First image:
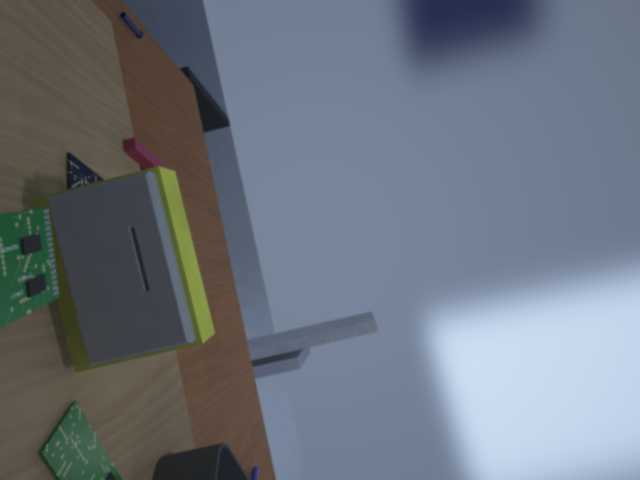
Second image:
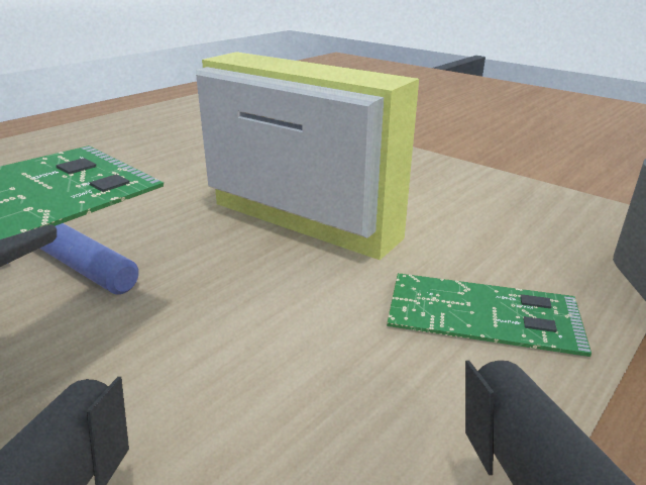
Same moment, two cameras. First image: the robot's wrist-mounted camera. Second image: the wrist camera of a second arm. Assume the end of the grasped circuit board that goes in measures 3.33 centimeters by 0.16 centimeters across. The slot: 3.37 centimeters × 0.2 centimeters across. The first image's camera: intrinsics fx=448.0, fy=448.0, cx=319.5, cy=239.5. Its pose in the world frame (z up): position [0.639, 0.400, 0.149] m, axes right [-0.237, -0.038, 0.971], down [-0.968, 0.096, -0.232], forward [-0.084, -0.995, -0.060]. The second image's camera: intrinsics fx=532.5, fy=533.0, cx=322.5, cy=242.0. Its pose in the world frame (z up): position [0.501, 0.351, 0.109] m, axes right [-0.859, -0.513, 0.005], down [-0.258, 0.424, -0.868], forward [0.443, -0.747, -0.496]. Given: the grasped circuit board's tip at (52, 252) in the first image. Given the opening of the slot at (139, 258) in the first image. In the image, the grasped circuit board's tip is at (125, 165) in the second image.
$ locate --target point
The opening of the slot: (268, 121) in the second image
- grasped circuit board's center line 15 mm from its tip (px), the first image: (29, 260)
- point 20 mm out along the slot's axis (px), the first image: (119, 261)
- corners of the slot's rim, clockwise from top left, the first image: (129, 227), (133, 226), (149, 290), (145, 290)
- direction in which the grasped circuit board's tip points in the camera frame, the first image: [-0.09, -0.14, 0.99]
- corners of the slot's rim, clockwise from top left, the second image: (238, 112), (301, 125), (301, 130), (238, 116)
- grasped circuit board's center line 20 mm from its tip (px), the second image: (76, 179)
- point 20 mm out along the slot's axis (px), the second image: (236, 133)
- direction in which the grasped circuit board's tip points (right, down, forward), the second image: [0.44, -0.34, 0.83]
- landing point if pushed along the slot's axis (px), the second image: (255, 118)
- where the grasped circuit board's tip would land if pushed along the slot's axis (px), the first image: (135, 244)
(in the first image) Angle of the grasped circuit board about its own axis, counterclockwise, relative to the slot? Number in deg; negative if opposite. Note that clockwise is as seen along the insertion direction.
-11.7
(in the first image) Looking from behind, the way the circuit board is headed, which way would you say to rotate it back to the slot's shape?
Counterclockwise.
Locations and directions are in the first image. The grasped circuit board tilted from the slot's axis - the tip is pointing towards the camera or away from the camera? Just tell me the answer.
away
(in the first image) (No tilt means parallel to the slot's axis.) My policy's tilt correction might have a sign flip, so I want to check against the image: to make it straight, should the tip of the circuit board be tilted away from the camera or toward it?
The tip should be tilted toward the camera.
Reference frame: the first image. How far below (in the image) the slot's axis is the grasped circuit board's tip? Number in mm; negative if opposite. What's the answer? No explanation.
-7.4
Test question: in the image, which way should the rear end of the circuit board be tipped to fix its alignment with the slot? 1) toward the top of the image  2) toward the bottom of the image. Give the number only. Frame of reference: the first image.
1
